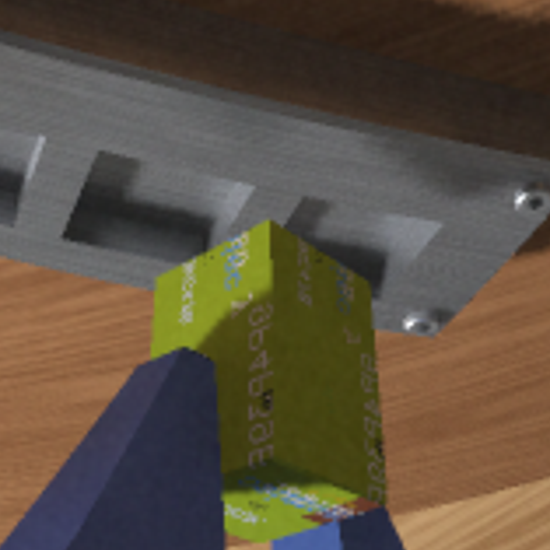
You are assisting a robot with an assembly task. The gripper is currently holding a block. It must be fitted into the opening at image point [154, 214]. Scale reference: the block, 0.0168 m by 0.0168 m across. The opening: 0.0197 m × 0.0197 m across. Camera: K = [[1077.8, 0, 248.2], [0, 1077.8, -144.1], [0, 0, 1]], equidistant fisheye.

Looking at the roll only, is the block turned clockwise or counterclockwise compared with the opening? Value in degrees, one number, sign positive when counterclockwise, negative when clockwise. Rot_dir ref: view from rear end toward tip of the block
-27
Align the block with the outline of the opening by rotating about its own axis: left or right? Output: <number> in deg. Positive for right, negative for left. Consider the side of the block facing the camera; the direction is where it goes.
-27
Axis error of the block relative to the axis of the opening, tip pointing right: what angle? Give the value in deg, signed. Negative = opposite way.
1
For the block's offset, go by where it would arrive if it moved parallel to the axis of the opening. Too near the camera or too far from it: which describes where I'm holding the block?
Too near the camera.
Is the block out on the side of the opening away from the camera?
No
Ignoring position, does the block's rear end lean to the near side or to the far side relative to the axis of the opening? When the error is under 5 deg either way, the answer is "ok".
ok
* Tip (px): (263, 278)
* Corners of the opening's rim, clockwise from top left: (98, 149), (255, 185), (203, 269), (60, 238)
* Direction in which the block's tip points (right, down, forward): [0.00, -0.56, 0.83]
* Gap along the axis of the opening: 14.8 mm
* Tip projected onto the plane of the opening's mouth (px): (260, 176)
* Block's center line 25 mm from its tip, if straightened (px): (268, 483)
